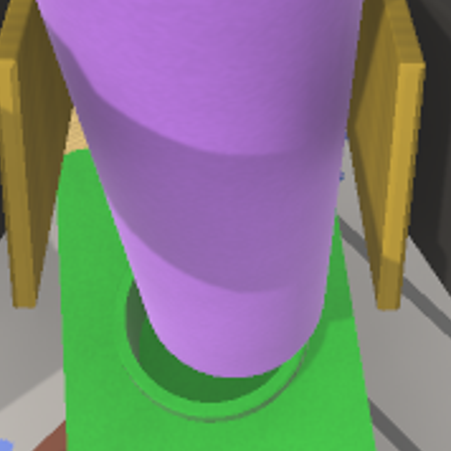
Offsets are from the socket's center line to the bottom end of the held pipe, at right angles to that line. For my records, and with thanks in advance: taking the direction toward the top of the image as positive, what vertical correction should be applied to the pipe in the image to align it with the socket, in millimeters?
-1 mm
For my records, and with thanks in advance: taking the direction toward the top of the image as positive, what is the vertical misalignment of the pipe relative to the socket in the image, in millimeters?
+1 mm
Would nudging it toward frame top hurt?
Yes
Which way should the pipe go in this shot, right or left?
It should go left.
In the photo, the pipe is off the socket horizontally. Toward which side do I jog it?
The left side
